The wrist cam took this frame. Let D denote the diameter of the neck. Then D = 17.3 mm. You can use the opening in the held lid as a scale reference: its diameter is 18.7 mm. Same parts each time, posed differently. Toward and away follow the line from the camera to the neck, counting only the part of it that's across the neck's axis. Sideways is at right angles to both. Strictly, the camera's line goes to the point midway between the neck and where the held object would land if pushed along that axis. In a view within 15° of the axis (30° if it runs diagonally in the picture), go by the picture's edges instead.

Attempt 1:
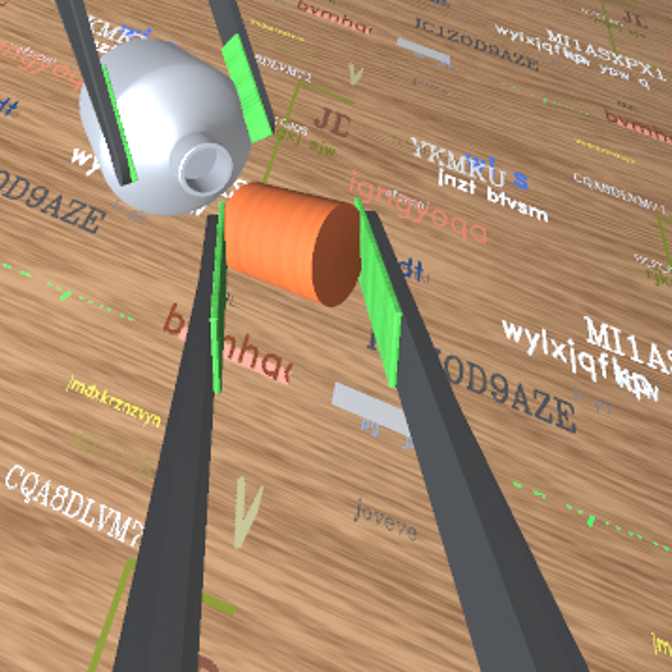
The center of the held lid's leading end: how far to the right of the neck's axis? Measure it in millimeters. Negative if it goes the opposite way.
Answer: -1.3

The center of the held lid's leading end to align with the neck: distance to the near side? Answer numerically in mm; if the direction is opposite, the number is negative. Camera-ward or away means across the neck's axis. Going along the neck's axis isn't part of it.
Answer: 1.7

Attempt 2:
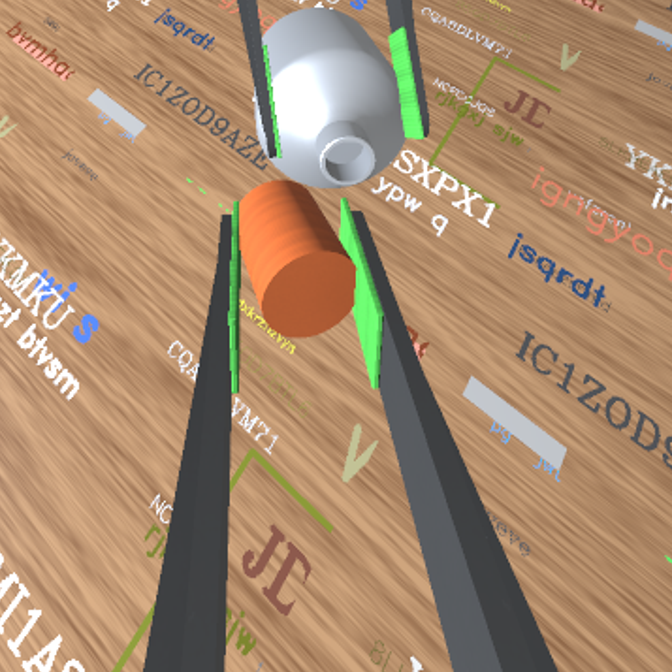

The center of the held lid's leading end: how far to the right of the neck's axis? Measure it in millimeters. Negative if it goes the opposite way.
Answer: -23.1

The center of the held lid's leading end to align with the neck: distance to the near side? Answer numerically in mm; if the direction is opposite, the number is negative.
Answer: -7.4

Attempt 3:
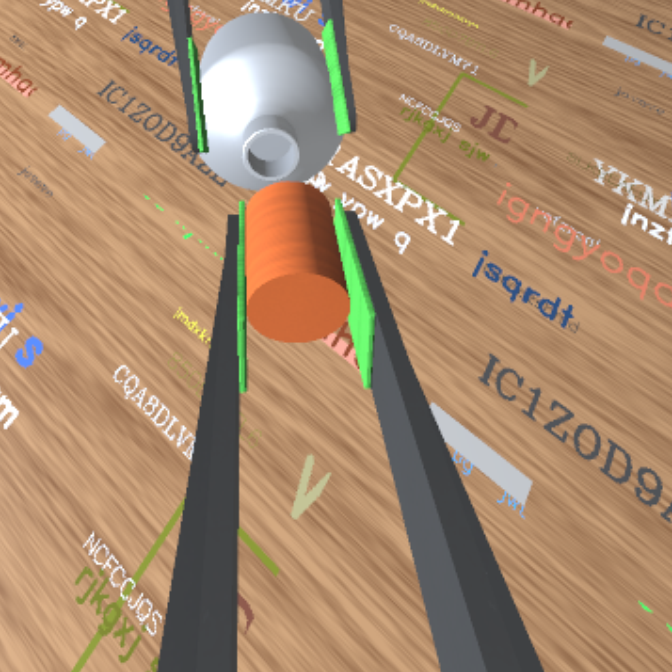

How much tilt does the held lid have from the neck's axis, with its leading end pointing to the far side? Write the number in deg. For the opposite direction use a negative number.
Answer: -12

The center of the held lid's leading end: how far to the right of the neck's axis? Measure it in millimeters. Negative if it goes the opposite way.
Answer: 2.7

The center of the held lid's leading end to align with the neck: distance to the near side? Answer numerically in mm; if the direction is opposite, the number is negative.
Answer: 3.7

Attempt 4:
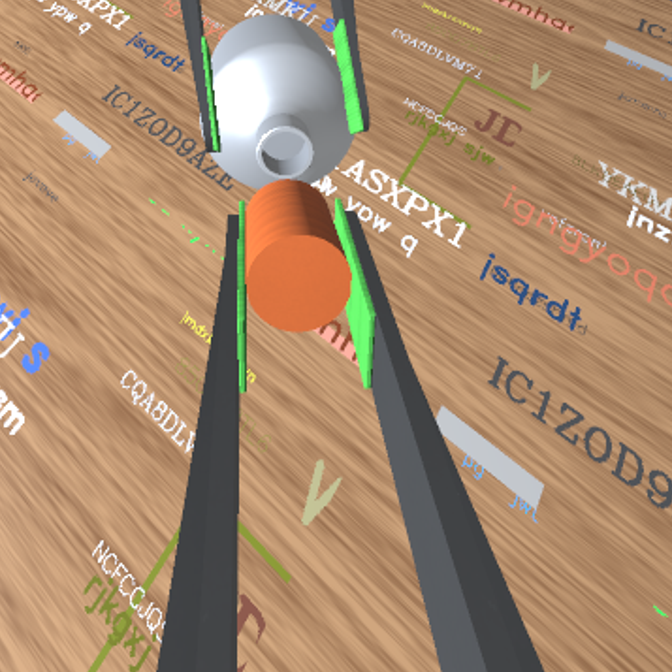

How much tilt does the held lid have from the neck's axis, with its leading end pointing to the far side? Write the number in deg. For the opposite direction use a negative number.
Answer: 4

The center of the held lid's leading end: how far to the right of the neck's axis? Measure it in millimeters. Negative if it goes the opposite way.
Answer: -2.4

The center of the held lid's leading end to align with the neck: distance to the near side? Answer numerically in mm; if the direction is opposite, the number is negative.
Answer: 5.2

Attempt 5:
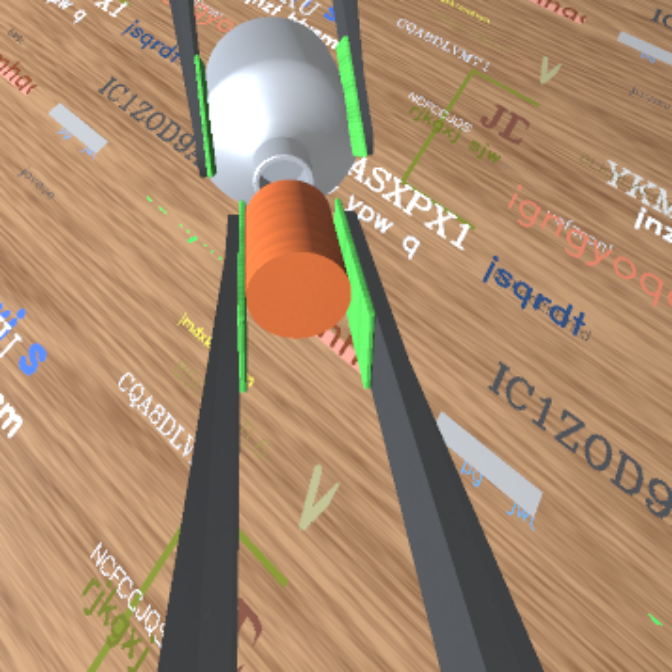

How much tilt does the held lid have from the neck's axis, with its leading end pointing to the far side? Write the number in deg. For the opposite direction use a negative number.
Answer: 0

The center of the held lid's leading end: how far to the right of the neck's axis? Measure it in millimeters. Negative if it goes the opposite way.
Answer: 0.0

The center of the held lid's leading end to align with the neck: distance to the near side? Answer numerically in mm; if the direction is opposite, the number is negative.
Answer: 0.0
